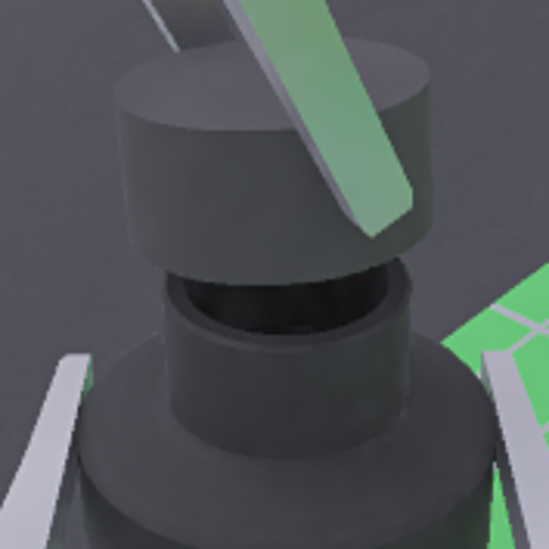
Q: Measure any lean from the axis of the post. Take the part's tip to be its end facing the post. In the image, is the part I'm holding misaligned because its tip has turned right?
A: Yes
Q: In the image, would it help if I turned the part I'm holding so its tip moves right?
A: No
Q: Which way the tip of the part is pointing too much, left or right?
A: It points too much to the right.
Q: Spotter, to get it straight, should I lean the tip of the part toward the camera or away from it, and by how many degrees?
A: Away from the camera, 7°
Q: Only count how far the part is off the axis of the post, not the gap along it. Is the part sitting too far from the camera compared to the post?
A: Yes
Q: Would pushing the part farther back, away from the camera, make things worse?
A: Yes
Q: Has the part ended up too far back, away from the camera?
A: Yes
